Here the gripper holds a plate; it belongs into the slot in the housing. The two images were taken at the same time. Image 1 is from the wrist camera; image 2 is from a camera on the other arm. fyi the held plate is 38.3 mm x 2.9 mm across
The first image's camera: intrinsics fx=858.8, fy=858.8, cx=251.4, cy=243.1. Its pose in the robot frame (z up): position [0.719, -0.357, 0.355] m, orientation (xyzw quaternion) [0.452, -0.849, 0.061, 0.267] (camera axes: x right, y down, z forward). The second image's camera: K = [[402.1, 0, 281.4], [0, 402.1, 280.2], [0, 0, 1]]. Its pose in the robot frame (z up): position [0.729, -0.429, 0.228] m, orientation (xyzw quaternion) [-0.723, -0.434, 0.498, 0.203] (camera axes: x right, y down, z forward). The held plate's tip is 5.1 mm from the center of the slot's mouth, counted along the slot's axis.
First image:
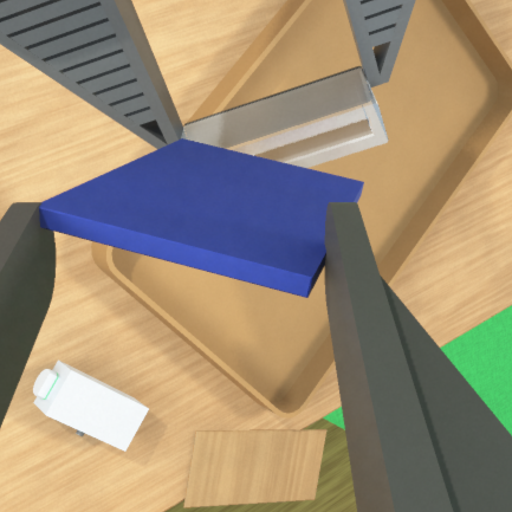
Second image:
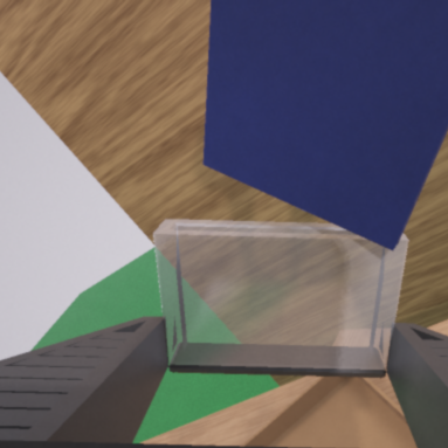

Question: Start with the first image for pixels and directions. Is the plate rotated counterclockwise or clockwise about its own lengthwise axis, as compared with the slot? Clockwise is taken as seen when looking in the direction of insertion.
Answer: clockwise
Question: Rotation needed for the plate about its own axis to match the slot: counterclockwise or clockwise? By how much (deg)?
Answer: counterclockwise, 28.9°
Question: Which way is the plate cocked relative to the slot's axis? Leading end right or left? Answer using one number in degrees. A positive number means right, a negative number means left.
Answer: +11.9
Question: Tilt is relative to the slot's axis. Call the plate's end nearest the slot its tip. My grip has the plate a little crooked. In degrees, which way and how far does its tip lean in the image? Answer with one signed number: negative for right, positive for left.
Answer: -11.9°
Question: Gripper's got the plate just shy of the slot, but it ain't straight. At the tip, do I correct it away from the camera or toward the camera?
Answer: Toward
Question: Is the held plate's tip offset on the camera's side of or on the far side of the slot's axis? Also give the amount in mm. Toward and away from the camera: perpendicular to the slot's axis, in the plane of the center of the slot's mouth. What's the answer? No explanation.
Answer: far side, 0.2 mm
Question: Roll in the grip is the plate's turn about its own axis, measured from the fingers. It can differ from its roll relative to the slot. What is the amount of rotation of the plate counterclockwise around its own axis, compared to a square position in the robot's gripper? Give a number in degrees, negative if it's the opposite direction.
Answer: -11.3
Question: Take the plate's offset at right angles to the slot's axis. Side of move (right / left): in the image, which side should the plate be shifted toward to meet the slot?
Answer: Right
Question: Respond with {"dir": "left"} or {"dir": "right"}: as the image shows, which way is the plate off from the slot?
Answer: {"dir": "left"}
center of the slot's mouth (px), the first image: (280, 155)
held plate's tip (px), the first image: (270, 166)
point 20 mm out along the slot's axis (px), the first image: (283, 193)
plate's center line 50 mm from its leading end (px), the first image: (202, 222)
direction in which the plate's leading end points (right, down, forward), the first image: [0.22, -0.25, 0.94]
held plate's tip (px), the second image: (294, 202)
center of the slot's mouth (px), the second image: (281, 229)
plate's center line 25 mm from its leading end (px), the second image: (328, 41)
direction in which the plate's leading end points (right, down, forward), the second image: [-0.17, 0.75, 0.64]
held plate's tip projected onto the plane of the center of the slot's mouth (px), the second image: (293, 230)
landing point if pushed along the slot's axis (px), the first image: (269, 157)
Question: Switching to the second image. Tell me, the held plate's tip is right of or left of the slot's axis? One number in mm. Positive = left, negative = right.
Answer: -2.1
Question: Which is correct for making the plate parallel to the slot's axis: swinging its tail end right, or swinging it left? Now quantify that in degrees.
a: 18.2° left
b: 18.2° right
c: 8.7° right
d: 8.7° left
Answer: d
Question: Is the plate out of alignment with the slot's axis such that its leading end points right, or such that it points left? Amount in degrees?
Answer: left, 8.7°
